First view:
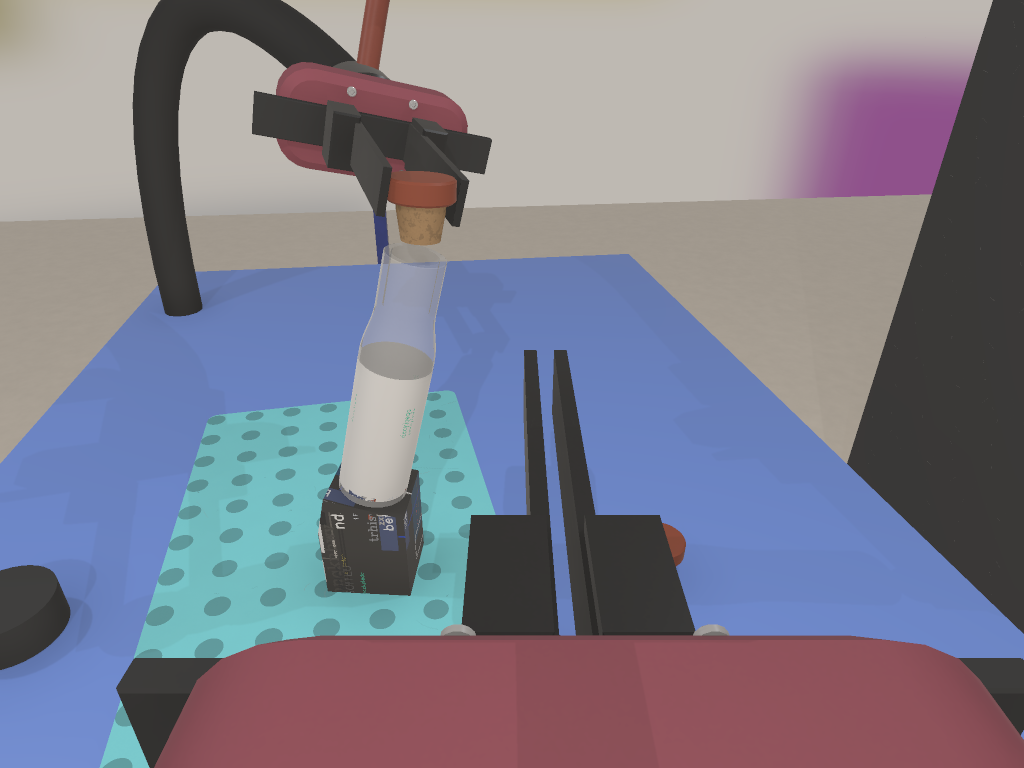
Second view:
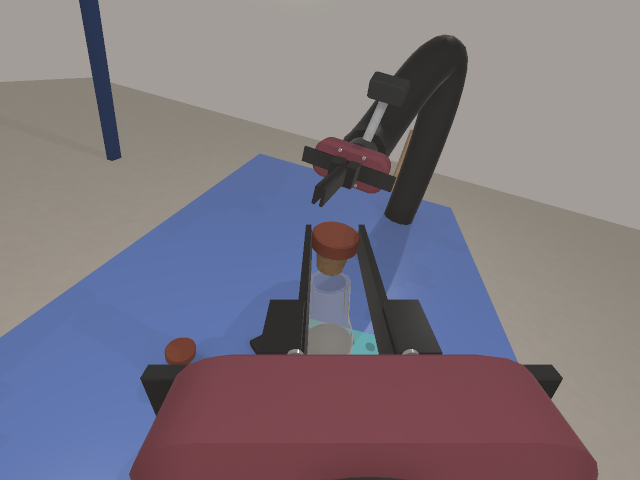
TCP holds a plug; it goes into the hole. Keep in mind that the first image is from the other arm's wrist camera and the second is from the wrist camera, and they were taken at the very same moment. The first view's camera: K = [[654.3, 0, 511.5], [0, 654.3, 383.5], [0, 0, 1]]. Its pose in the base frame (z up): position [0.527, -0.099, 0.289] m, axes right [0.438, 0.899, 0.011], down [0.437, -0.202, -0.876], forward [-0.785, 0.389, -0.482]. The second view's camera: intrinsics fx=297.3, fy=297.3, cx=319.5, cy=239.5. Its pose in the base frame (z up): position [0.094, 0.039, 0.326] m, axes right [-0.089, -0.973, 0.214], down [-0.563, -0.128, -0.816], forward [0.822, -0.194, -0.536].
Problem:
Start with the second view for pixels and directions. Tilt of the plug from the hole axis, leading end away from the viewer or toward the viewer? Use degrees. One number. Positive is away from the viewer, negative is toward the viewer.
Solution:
+6
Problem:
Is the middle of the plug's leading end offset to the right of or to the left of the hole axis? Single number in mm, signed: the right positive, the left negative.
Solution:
+0.1
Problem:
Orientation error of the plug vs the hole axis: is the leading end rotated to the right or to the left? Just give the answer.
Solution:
left
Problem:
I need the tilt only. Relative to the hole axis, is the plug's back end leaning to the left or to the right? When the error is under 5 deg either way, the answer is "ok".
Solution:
right
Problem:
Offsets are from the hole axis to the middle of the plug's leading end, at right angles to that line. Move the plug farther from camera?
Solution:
No
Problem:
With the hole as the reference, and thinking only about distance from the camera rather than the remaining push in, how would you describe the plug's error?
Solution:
Further from the camera than the target
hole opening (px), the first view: (415, 255)
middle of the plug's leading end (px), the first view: (420, 239)
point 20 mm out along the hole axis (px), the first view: (423, 213)
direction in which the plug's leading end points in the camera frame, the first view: [-0.07, 0.89, 0.45]
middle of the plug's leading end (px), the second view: (329, 267)
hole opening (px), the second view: (329, 281)
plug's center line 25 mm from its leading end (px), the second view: (335, 236)
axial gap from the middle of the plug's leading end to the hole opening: 8.9 mm
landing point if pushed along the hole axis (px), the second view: (329, 277)
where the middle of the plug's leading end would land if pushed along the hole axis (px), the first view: (417, 258)
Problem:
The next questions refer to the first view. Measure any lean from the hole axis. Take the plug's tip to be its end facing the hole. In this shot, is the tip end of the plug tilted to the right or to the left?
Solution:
It's tilted to the right.
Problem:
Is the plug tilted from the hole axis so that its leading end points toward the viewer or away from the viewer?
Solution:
toward
